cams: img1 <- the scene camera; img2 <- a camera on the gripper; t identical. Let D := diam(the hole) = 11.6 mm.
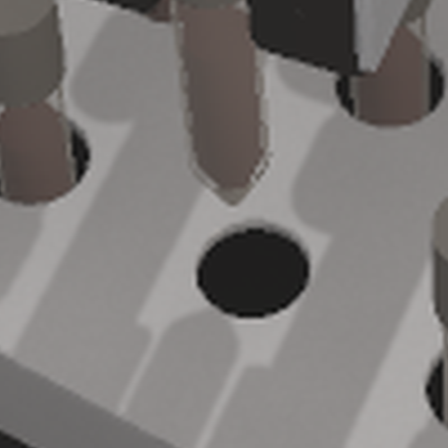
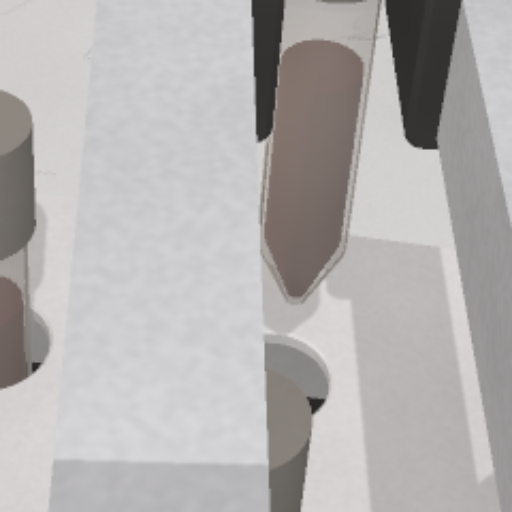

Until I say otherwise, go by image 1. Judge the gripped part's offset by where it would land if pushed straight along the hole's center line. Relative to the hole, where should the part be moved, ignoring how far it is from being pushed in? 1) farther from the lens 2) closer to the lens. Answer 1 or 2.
2
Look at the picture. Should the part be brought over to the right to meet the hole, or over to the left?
right
